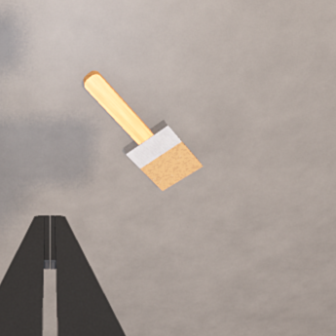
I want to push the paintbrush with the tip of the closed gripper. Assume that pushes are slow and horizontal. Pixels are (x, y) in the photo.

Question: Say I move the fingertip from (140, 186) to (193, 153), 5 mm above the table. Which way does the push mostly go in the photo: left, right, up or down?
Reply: right

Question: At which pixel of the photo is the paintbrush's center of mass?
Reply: (147, 140)

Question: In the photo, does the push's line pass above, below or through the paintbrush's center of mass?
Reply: Below it

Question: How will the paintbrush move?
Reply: It slides, and turns counterclockwise by about 35° (seen from above).
